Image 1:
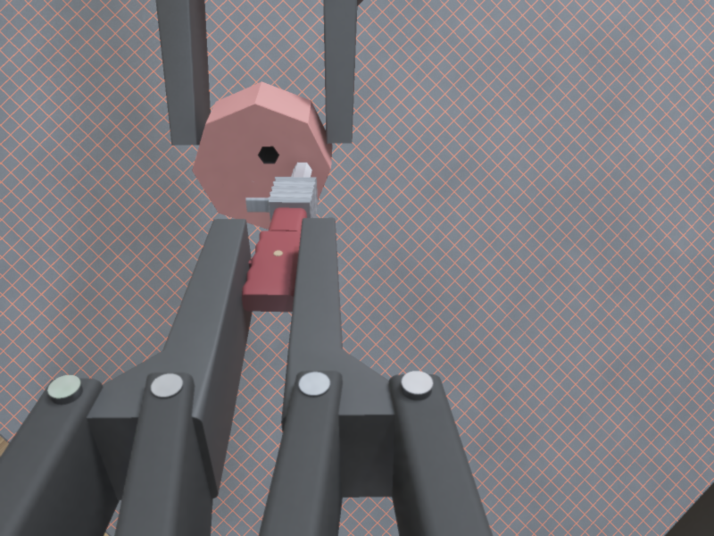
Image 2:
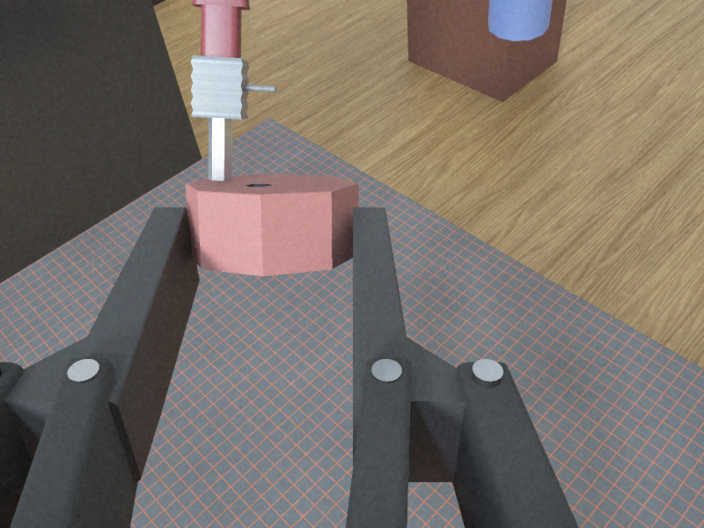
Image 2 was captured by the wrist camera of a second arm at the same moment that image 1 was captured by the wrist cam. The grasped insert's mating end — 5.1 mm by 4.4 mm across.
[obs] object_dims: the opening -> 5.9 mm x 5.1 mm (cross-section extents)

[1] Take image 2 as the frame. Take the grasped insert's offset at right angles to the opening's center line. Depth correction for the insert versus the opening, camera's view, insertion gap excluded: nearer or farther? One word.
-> nearer
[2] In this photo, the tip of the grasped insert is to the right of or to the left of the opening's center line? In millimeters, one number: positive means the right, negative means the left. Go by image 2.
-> -8.1
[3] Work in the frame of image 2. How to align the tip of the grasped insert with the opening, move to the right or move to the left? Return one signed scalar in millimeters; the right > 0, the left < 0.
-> +8.1
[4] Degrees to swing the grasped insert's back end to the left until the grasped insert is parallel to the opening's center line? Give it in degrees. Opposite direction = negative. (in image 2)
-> +3
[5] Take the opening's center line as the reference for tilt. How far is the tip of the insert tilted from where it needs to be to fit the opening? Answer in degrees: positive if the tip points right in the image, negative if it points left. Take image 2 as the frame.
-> -3°
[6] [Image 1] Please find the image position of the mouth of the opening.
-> (268, 155)
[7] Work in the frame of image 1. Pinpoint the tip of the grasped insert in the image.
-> (302, 169)
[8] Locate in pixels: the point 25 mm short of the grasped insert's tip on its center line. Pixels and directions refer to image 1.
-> (290, 216)
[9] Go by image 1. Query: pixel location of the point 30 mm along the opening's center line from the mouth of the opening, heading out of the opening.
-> (255, 211)
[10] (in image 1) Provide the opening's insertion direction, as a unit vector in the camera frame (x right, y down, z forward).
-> [-0.01, -0.57, 0.82]
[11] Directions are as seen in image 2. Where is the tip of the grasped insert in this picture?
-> (219, 180)
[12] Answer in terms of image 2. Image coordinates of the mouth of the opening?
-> (258, 185)
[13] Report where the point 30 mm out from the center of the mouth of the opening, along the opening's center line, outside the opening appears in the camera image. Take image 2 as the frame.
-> (253, 35)
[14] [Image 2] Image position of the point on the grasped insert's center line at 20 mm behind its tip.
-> (220, 84)
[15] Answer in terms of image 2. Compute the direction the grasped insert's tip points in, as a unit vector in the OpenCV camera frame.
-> [-0.05, 0.97, 0.23]
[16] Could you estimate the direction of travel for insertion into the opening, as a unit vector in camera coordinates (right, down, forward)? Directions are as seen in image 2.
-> [0.00, 0.97, 0.24]
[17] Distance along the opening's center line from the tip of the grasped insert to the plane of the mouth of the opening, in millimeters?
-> 0.6 mm
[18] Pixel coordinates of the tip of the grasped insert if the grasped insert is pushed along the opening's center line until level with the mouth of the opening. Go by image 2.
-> (220, 183)
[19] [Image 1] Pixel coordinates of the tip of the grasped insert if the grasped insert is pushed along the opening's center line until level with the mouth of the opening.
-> (302, 168)
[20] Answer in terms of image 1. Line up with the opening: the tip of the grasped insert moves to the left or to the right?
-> left
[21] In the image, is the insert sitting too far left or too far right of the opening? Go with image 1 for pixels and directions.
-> Right
